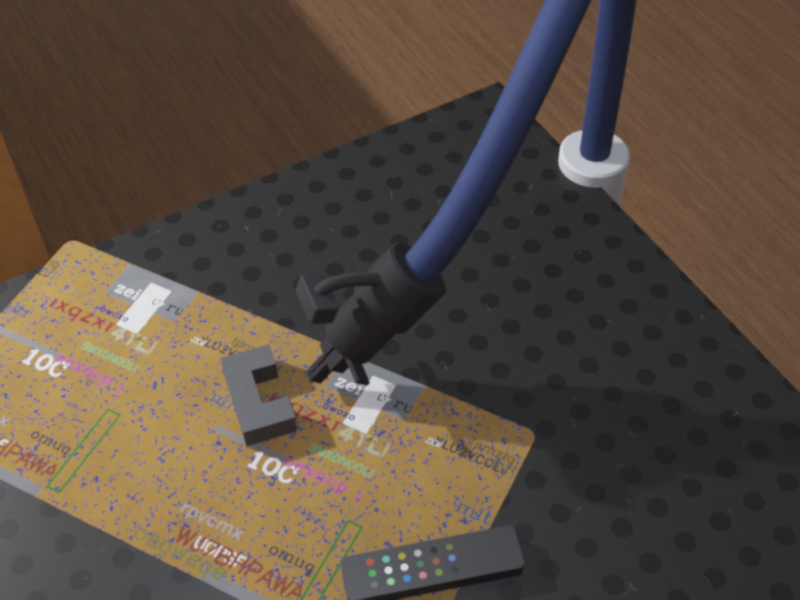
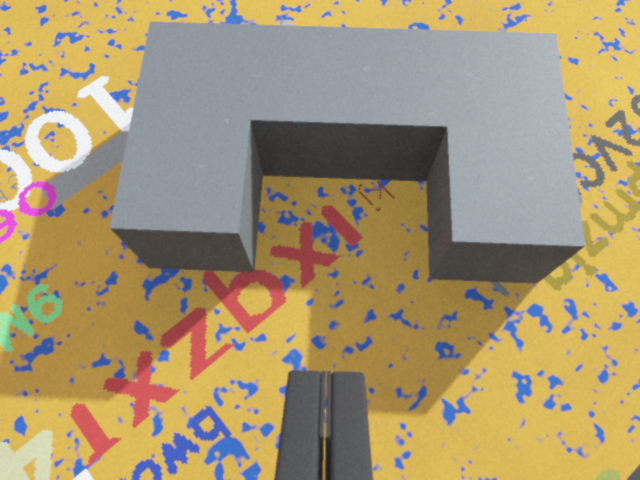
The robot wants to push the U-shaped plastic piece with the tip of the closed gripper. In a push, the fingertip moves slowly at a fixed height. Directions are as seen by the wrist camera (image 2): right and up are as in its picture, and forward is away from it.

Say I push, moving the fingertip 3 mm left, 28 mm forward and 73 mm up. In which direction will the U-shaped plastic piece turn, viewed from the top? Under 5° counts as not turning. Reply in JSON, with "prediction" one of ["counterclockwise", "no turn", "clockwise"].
{"prediction": "clockwise"}
